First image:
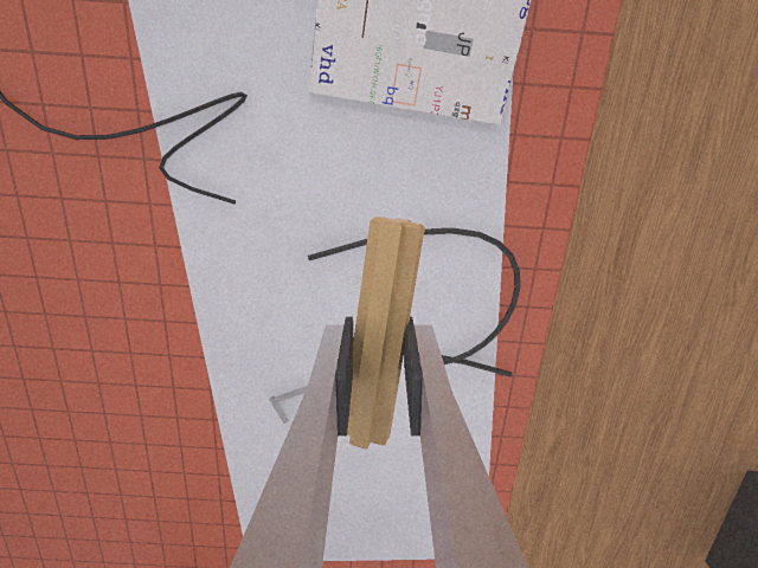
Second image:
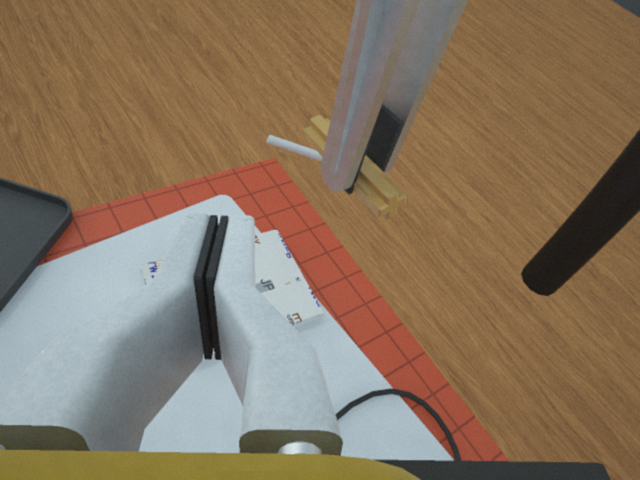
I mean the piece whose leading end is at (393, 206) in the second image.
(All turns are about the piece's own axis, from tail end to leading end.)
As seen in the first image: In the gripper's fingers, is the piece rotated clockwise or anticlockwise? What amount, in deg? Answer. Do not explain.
clockwise, 16°
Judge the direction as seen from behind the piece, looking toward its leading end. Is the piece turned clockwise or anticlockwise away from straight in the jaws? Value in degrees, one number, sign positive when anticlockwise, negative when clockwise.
-16
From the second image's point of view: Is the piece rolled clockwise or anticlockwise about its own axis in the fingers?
anticlockwise
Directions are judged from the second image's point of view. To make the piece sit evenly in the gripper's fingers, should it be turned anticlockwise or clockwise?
clockwise
